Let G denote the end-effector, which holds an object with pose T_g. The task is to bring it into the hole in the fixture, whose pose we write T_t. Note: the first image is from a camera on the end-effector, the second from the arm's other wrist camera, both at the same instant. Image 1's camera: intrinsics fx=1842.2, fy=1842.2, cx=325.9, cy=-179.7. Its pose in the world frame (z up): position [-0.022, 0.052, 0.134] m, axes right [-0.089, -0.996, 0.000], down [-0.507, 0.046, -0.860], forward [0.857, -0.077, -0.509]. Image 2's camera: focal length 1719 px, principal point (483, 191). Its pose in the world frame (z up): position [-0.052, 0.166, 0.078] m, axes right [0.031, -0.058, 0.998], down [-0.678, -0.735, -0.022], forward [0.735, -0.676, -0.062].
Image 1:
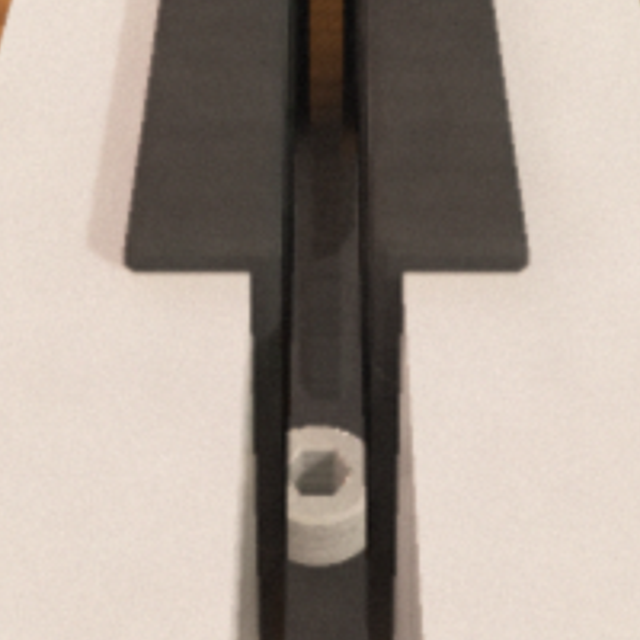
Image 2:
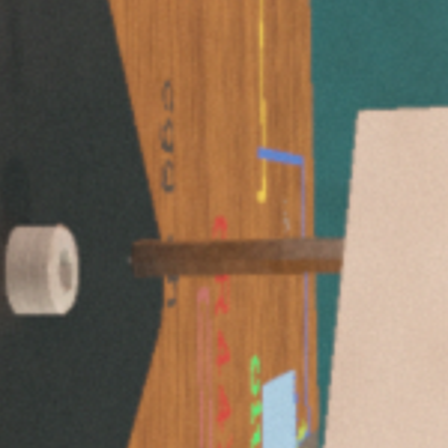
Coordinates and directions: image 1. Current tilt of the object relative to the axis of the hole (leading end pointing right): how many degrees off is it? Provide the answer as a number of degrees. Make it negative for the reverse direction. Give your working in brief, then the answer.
Leading end at (326, 384)
30 mm back along its center line: (326, 56)
If it were straight, that would be at (326, 56)
The difference has a component of 0.0 px left
At about 15.56 px/mm, that's 0.0 / 15.56 = 0.0 mm
Its rear end leans asin(0.0 / 30) = 0° that way
Answer: 0

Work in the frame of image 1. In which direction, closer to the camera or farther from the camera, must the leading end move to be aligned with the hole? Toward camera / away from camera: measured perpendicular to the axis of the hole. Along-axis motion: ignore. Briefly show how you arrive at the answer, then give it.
Image 1: leading end at (326, 384), hole at (317, 470)
Image 2: leading end at (134, 259), hole at (66, 269)
Let g be the gap along the axis, d the offset away from image 1's camera, and s the offset to the right in image 1
s ≈ 0.6 mm
In image 1 it looks 5.9 mm out along the axis: 0.64 g + 0.77 d = 5.9
In image 2 it looks 6.8 mm out along the axis: 0.96 g + 0.23 d + 0.19 s = 6.8
Solving: g = 6.4 mm, d = 2.3 mm
Answer: Closer
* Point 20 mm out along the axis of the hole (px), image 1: (317, 269)
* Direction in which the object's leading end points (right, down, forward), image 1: [0.00, 0.86, 0.51]
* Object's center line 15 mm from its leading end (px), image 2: (279, 256)
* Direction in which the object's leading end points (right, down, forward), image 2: [-1.00, 0.02, 0.06]
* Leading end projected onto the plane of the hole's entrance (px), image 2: (72, 260)
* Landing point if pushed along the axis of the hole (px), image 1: (326, 446)
